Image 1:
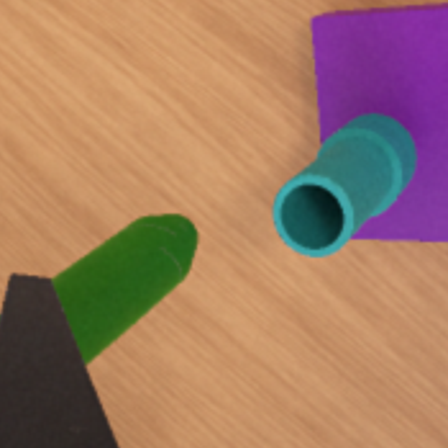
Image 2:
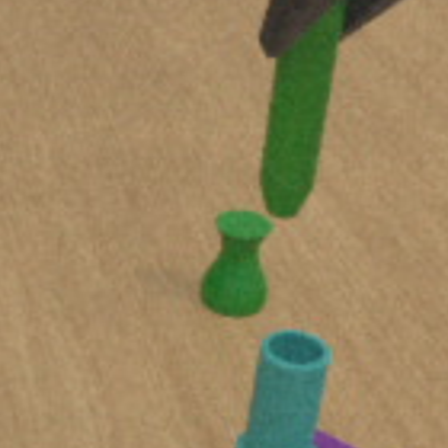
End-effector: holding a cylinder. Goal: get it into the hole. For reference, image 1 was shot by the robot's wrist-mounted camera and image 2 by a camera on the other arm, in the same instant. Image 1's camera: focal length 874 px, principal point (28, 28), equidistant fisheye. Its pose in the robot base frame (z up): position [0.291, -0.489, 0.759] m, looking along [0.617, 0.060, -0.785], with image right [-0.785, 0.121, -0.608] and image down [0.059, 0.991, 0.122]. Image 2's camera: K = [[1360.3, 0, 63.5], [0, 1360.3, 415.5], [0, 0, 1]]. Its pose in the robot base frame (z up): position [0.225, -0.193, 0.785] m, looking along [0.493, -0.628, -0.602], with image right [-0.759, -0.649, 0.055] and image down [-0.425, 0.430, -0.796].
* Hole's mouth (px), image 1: (311, 217)
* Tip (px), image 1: (177, 234)
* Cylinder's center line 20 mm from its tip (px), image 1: (117, 283)
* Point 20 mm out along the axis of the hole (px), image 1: (272, 252)
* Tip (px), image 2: (282, 209)
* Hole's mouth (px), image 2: (295, 348)
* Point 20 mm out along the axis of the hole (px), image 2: (309, 275)
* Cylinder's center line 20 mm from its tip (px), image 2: (294, 131)
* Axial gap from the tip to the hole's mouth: 30 mm
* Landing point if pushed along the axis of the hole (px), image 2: (263, 317)
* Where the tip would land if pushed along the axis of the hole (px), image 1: (248, 186)
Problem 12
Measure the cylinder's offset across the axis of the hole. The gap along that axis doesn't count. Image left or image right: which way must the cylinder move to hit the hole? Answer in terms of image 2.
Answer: Image right
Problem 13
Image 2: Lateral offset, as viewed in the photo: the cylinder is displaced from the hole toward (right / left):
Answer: Left
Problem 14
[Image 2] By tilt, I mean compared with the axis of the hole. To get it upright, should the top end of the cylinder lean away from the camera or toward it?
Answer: away
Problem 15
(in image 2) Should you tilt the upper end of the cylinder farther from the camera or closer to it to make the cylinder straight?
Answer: farther
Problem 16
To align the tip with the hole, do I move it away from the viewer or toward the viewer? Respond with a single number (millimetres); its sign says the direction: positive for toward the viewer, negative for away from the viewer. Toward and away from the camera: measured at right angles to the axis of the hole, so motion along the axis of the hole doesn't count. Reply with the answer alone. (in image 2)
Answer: +11
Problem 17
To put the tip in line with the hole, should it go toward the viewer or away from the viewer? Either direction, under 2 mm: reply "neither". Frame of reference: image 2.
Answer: Toward
